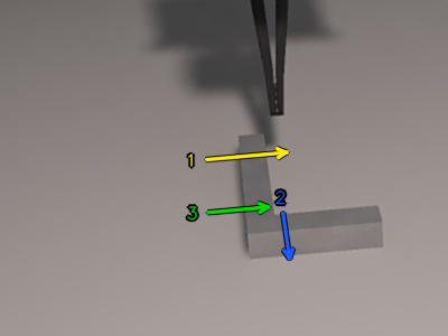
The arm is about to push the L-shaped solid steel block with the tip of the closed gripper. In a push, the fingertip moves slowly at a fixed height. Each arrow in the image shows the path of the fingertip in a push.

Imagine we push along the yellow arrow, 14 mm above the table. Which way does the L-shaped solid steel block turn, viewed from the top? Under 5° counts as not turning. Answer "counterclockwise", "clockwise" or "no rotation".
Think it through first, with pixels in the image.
The push goes from (206, 159) to (286, 152).
In the image, it goes mostly right.
The center of mass is at (281, 205). Projected to the push's height, it's at (281, 200).
The push's line passes above the center of mass.
Pushing right, above the center of mass, turns it clockwise.
Answer: clockwise
